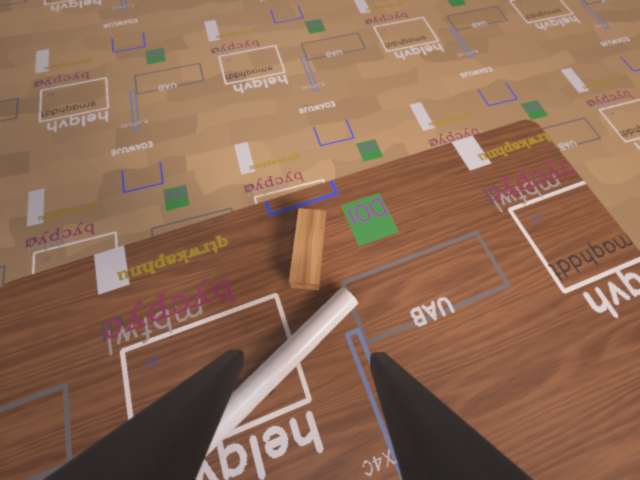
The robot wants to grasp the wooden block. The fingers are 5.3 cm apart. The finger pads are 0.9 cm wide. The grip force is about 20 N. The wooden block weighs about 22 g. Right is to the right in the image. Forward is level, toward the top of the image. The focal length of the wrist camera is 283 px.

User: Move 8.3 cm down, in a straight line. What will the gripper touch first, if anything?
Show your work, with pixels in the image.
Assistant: Path of the gripper's tip: (307, 360) to (309, 354)
Height above the table: 11.2 cm to 2.9 cm
Nothing is in the way.
Answer: Nothing

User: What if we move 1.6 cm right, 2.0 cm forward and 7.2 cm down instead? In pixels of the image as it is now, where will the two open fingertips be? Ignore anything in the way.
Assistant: (294, 322) and (372, 323)

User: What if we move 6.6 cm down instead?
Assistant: (268, 354) and (351, 355)
